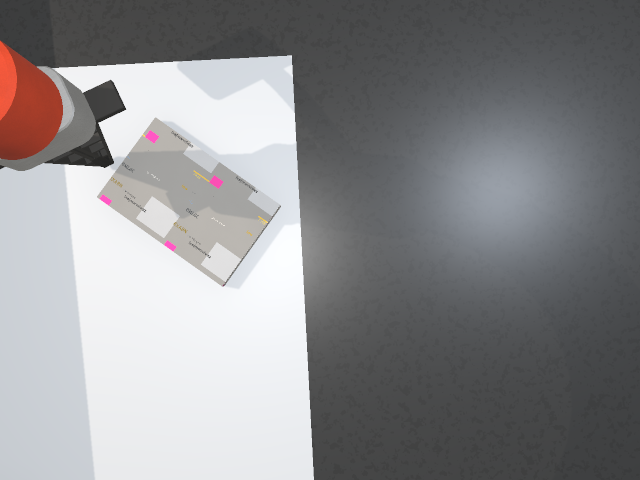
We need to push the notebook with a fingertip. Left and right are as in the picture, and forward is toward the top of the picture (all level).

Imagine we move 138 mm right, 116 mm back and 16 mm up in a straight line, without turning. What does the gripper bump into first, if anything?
The notebook
